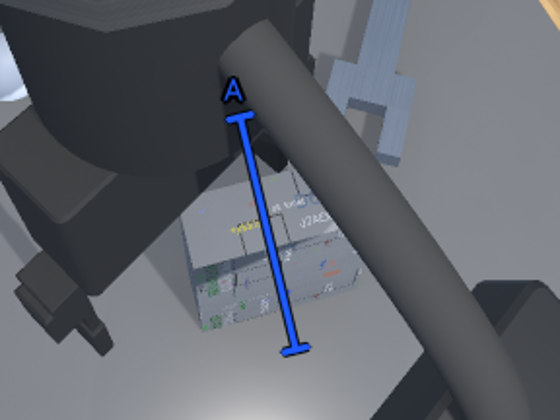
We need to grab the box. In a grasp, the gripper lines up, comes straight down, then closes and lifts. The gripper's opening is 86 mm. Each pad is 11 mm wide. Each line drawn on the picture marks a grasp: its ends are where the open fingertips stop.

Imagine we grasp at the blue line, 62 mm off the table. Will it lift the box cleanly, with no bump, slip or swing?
Yes
